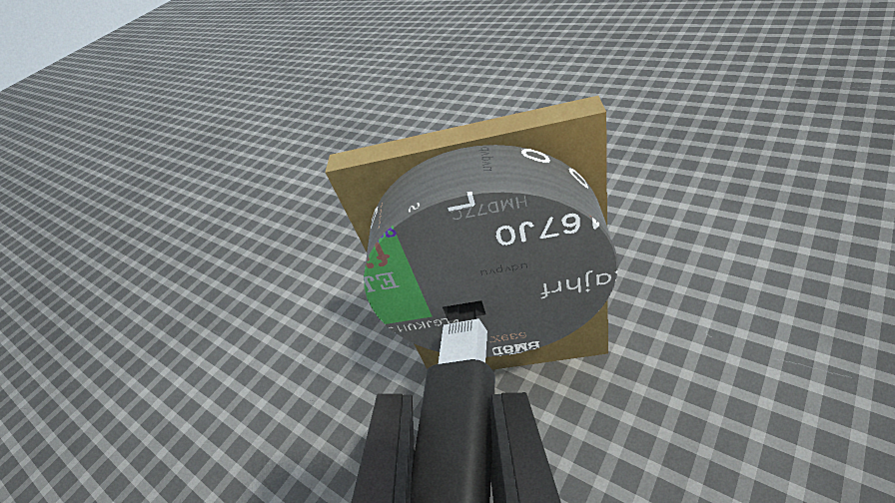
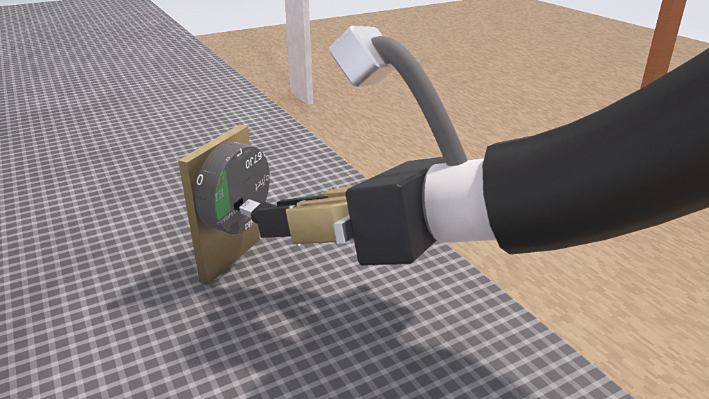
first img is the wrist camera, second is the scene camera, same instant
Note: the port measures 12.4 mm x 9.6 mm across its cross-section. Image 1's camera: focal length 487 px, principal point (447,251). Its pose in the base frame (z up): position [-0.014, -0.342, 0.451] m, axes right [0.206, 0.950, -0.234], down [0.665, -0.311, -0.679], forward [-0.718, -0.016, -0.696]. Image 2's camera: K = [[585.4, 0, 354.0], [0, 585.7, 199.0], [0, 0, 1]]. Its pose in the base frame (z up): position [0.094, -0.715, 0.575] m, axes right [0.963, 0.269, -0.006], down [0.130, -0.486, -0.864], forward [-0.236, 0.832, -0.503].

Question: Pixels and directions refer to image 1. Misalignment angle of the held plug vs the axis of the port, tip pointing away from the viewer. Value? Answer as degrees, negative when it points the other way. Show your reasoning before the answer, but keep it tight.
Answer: Tip at (465,327)
30 mm back along its center line: (456,423)
If it were straight, that would be at (470,422)
The difference has a component of 1.2 px away from the viewer
At about 1.73 px/mm, that's 1.2 / 1.73 = 0.7 mm
Its tail end leans asin(0.7 / 30) = 1° that way, so its tip points toward the viewer
So: -1
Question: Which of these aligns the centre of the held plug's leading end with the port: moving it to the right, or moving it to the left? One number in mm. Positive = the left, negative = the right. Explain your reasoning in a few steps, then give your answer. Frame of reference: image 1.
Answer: Tip at (465,327), port at (464,310)
Gap along the axis ≈ 6.1 mm
Pushed straight in, it lands at (464,311)
Its miss has a component of 0.2 px to the right
Scale that way ≈ 3.22 px/mm
Offset = 0.2 / 3.22 = 0.1 mm
So: 0.1
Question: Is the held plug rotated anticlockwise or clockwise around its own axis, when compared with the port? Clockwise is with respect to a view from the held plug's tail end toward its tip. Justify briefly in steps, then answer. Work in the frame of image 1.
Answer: Across its tip, its midline runs from (448,330) to (483,324)
Matched to the port, that would run from (446,328) to (484,326)
So it's rolled about 11° anticlockwise
So: Anticlockwise
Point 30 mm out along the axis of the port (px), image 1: (469,400)
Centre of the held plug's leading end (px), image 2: (244,206)
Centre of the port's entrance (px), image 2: (238,204)
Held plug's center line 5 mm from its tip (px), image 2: (249,208)
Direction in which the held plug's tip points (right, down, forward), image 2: [-0.83, -0.28, 0.49]
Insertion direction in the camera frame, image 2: [-0.89, -0.22, 0.39]
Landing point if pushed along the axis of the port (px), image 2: (238,204)
